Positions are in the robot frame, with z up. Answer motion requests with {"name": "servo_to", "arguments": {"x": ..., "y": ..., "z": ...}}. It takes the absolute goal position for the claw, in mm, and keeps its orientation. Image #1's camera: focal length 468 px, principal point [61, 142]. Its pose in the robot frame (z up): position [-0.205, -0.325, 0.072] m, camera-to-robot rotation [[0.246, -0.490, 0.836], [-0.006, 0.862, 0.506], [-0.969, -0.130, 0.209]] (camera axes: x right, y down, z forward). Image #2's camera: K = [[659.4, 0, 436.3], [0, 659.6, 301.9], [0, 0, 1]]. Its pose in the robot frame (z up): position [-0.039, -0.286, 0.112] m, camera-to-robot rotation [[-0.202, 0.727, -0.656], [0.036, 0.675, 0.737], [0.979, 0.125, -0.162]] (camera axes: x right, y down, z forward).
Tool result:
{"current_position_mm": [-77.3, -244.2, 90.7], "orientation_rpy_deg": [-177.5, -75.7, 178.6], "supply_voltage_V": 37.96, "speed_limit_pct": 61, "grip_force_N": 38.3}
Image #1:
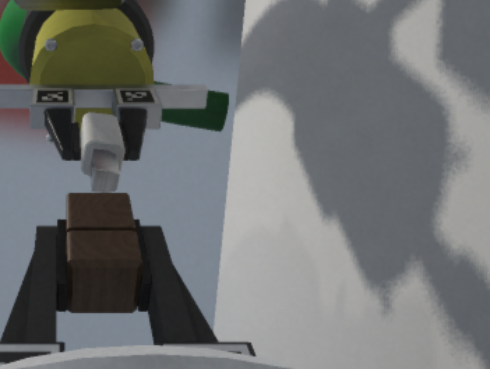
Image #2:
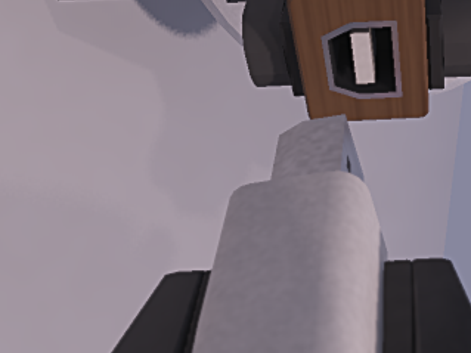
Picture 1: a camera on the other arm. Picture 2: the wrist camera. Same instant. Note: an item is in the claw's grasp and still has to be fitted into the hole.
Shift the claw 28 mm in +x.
{"name": "servo_to", "arguments": {"x": -49.3, "y": -244.2, "z": 90.7}}

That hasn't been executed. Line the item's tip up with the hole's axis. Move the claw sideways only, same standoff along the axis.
{"name": "servo_to", "arguments": {"x": -78.3, "y": -245.4, "z": 94.5}}
